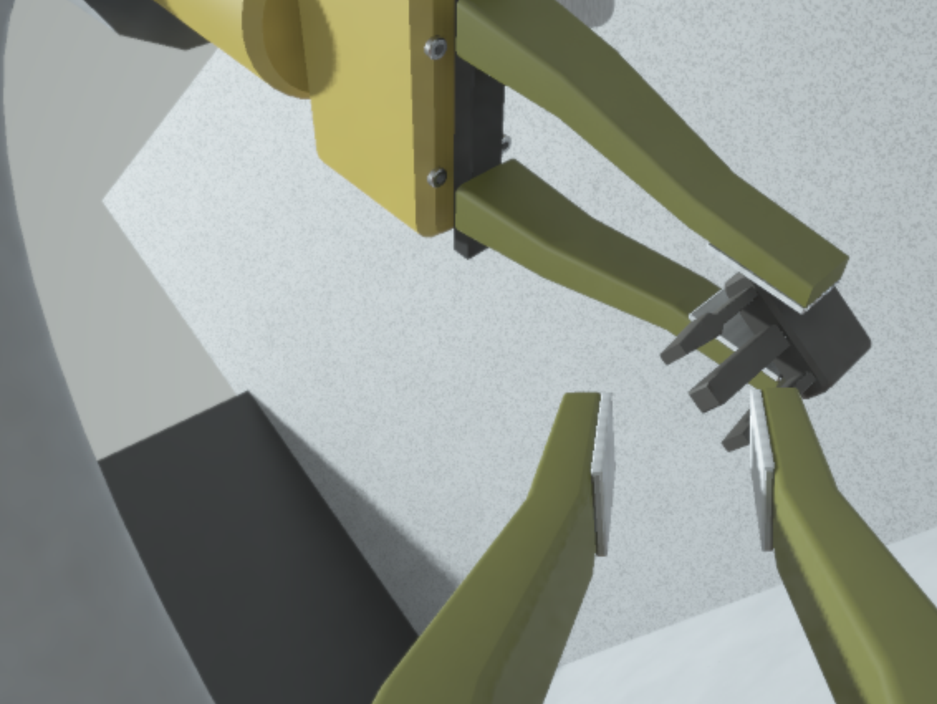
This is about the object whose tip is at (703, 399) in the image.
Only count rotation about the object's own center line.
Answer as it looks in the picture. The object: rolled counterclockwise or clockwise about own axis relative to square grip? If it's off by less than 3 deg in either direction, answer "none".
Clockwise
